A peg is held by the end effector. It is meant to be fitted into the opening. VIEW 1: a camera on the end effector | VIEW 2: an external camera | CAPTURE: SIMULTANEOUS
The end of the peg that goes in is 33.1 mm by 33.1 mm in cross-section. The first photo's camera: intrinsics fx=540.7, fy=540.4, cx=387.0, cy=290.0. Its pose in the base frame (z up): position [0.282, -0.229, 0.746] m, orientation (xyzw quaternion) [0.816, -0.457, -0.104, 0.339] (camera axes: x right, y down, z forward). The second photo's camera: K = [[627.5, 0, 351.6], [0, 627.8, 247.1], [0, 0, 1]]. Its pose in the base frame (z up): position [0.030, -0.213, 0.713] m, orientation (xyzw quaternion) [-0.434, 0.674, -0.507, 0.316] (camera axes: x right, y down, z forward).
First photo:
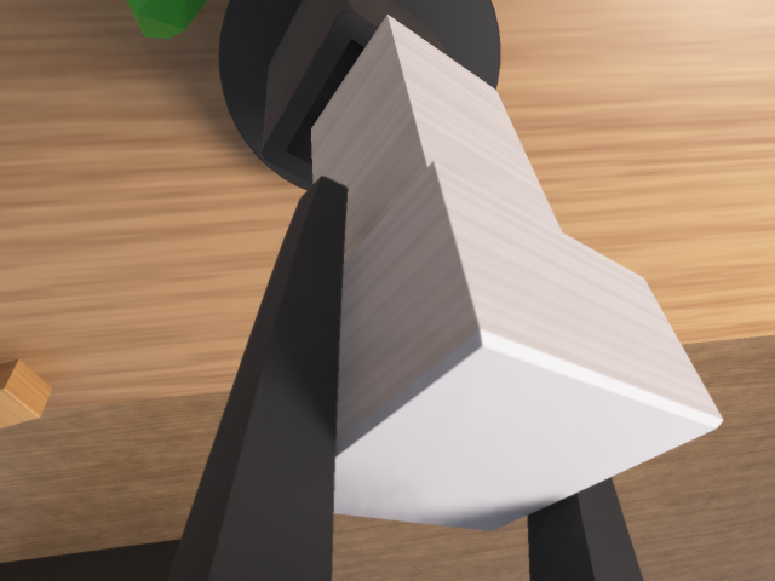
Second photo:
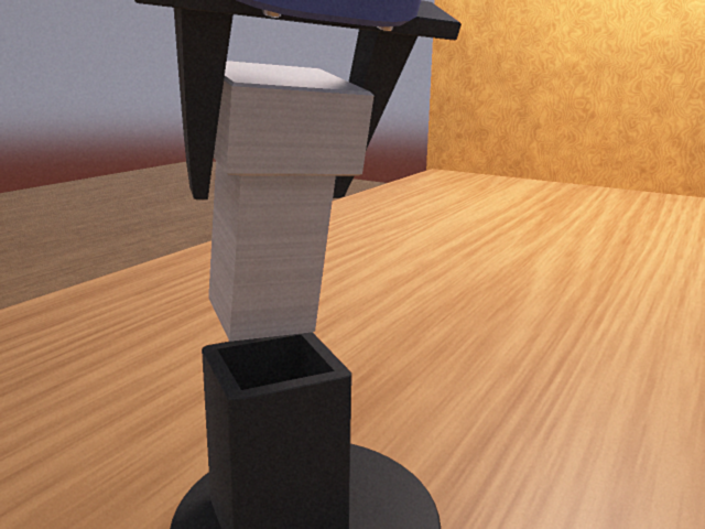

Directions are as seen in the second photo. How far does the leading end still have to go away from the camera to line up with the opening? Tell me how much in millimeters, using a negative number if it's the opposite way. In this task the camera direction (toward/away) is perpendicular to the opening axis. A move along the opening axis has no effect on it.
-11.9
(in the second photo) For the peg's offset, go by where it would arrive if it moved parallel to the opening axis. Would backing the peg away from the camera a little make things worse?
Yes
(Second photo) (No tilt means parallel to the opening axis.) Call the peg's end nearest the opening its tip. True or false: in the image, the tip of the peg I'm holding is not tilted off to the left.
False
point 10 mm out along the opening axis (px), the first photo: (375, 146)
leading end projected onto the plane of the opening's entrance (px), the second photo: (261, 346)
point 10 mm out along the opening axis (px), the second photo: (273, 335)
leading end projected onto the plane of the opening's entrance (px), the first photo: (394, 89)
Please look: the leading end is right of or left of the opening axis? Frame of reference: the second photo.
left
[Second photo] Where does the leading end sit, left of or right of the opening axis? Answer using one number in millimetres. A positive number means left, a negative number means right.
4.7
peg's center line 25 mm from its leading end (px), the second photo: (265, 256)
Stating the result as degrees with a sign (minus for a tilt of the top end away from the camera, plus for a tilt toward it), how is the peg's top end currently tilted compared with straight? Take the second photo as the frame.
+7°
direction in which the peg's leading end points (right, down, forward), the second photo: [-0.14, 0.92, 0.38]
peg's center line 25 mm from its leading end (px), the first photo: (417, 172)
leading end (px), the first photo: (402, 109)
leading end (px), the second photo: (260, 314)
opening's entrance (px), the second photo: (274, 359)
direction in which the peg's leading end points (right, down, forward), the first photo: [-0.11, -0.76, 0.64]
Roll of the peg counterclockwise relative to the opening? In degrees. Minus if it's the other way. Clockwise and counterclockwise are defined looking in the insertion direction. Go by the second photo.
0
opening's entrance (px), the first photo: (371, 130)
